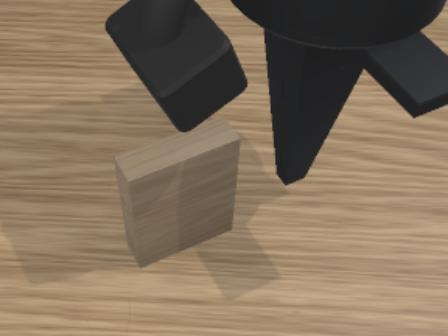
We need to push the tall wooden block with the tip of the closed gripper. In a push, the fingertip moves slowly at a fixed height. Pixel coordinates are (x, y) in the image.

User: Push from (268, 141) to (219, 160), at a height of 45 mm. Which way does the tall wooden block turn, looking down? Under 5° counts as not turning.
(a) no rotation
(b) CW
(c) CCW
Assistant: a
